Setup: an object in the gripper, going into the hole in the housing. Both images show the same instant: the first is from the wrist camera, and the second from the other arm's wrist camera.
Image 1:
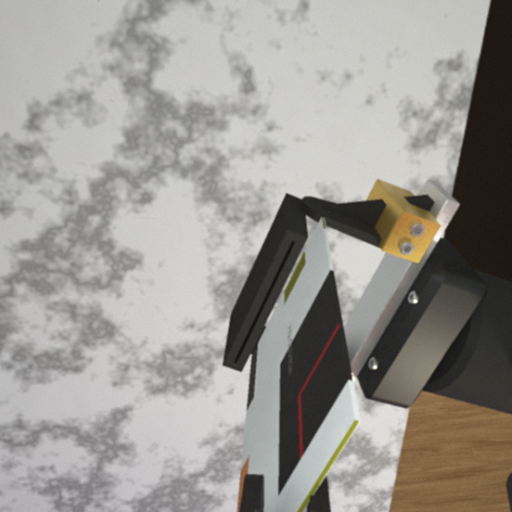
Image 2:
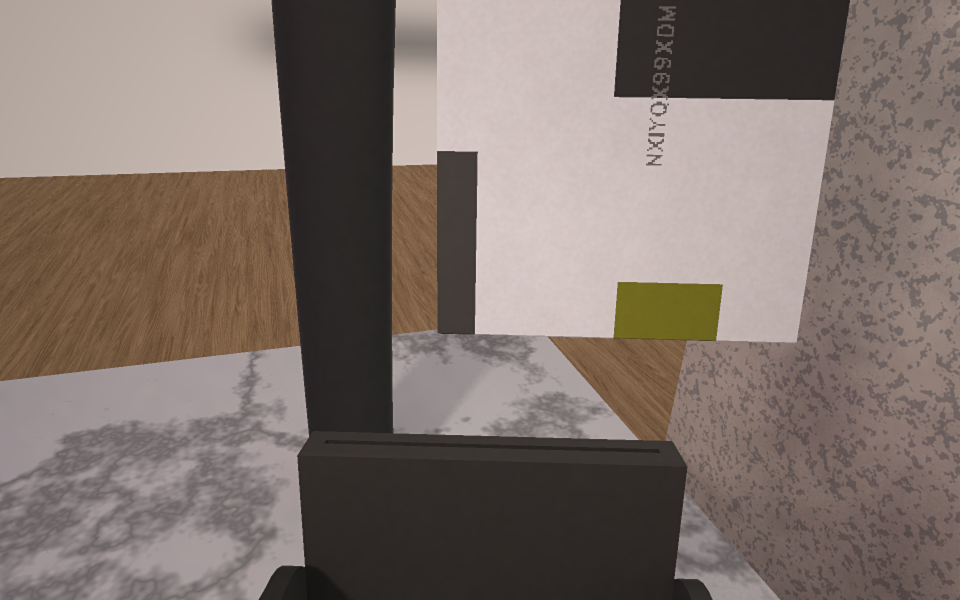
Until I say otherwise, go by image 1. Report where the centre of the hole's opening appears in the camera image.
(262, 305)

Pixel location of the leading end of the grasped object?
(285, 290)

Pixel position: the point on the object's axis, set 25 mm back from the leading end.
(285, 335)

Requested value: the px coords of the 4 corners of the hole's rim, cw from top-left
(290, 243), (294, 244), (237, 361), (234, 360)

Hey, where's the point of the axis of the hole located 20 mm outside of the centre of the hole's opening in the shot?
(260, 336)

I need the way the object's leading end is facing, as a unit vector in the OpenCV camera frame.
[0.01, -0.41, 0.91]

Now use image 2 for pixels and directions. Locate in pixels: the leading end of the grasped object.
(614, 337)

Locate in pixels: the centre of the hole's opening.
(491, 446)

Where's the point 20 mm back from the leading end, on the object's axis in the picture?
(624, 205)

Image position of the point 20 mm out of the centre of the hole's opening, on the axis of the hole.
(493, 328)

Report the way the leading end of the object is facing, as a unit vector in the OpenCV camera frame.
[-0.02, 0.97, 0.25]

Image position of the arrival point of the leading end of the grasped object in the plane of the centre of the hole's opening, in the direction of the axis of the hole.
(605, 451)

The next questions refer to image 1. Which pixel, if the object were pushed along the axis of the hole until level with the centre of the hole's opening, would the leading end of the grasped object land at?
(285, 263)

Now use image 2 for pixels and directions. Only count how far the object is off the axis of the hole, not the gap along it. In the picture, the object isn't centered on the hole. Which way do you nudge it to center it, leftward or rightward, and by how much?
Leftward, 18.4 mm

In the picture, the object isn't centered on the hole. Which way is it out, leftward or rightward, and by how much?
Rightward, 18.4 mm

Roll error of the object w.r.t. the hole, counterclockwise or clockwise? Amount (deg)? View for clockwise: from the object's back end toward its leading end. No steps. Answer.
0 degrees

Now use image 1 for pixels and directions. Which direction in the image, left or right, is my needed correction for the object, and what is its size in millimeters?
Left, 7.5 mm

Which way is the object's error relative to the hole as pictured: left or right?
Right
